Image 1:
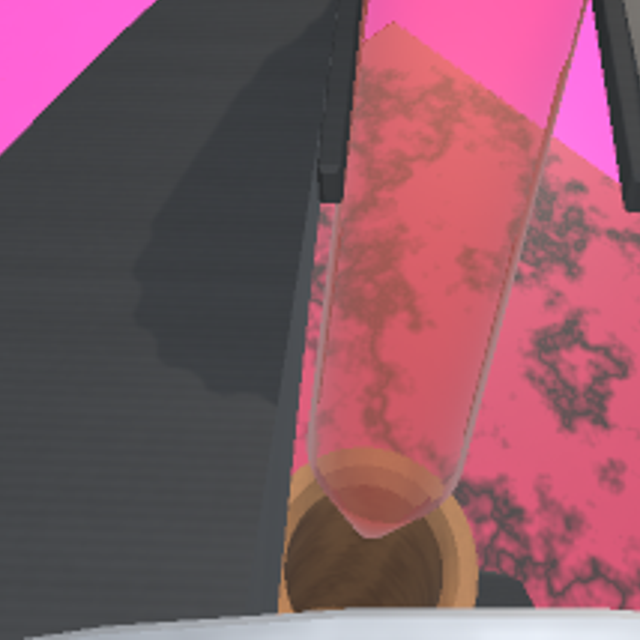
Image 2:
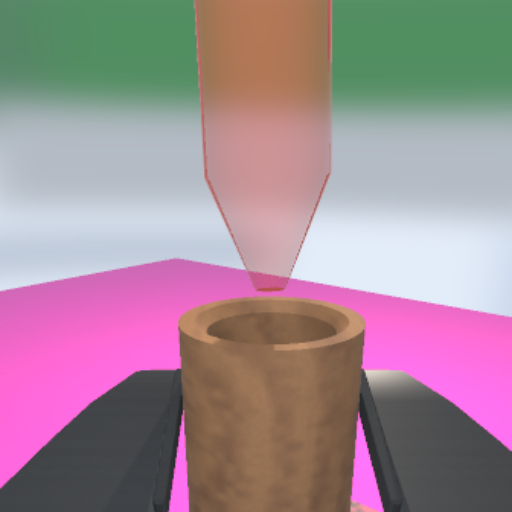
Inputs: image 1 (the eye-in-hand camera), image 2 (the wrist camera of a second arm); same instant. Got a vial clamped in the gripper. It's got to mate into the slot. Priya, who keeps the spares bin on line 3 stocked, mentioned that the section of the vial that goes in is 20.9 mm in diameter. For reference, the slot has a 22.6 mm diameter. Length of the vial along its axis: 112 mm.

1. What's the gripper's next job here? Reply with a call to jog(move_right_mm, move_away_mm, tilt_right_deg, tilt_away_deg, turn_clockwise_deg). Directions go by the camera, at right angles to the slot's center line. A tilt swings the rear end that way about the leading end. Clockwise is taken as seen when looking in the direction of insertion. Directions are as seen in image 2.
jog(0.2, -3.8, 2, -6, 0)
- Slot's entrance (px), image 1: x=366, y=561
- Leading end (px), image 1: x=371, y=519
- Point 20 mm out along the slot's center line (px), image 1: x=385, y=498
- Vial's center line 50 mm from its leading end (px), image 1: x=416, y=286
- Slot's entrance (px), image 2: x=271, y=319
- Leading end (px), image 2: x=270, y=289
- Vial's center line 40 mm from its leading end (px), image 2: x=263, y=30
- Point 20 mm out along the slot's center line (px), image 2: x=272, y=197
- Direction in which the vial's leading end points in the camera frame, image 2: [0.04, 0.96, 0.28]
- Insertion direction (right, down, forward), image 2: [0.01, 0.92, 0.38]
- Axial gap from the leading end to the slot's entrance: 4.3 mm
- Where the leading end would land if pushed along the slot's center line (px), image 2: x=270, y=313
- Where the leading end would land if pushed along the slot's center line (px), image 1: x=367, y=532
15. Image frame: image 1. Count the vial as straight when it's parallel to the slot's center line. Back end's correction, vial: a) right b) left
a
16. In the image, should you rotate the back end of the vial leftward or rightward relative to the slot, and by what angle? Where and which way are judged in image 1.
Rightward, 3°
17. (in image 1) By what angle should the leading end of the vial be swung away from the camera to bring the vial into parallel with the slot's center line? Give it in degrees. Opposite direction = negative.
5
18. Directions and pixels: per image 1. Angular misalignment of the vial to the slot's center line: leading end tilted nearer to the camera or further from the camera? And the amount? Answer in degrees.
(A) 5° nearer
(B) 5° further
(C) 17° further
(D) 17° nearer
A
